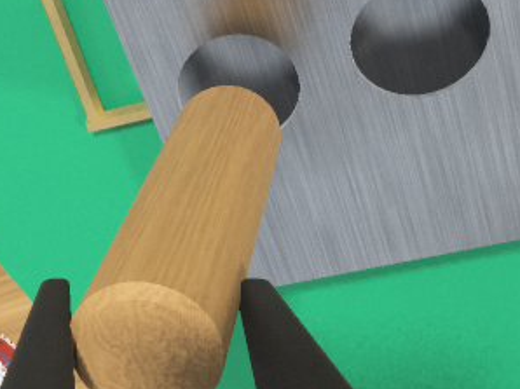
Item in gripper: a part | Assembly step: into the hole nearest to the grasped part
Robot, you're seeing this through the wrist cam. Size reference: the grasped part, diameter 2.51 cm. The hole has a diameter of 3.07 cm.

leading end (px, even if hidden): (228, 133)
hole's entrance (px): (237, 91)
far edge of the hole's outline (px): (226, 143)
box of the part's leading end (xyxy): [184, 91, 272, 174]
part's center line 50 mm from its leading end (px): (195, 219)
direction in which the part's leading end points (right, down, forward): [0.30, -0.48, 0.83]
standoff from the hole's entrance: 18.8 mm
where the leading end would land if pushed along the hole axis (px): (235, 97)

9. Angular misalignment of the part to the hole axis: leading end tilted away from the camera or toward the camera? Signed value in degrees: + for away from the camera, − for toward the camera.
9

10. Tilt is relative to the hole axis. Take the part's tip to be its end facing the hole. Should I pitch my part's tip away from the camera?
No.

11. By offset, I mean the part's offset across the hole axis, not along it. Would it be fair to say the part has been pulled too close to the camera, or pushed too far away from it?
pushed

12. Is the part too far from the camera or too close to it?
Too far from the camera, by 1.8 mm.

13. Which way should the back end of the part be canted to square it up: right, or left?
It should be canted right.

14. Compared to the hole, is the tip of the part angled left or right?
Right.
